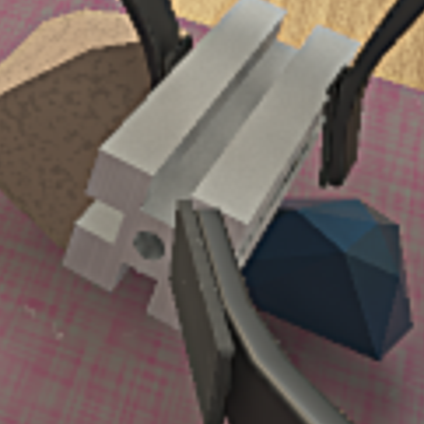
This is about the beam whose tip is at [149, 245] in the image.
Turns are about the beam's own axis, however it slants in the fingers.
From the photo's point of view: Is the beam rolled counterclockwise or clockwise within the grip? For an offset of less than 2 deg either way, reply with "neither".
Clockwise
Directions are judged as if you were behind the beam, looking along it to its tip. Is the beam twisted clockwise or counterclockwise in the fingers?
Counterclockwise
